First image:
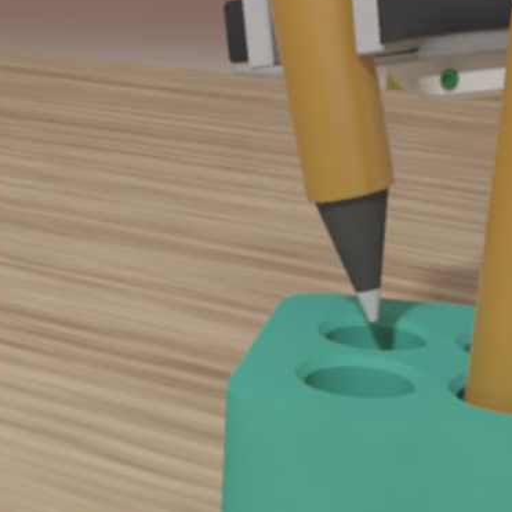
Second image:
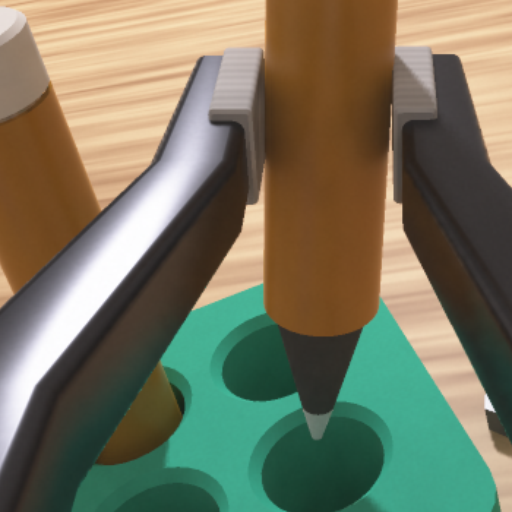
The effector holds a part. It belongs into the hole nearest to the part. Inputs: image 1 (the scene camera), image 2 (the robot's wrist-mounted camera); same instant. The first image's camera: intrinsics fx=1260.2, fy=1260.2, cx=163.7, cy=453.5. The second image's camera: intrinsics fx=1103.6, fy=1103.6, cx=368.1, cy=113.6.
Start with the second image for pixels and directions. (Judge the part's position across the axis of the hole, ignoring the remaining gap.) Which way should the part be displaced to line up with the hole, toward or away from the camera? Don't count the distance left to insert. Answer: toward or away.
toward

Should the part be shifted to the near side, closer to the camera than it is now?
Yes

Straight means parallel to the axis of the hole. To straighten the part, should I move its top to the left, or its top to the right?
Top to the left
